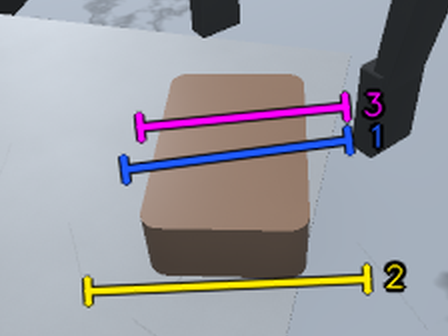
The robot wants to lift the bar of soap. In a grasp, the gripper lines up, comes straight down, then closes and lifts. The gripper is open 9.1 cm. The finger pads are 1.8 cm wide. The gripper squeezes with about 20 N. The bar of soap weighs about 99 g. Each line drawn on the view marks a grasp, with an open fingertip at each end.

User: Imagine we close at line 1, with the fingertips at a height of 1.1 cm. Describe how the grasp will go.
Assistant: It's held firmly, and lifts cleanly.
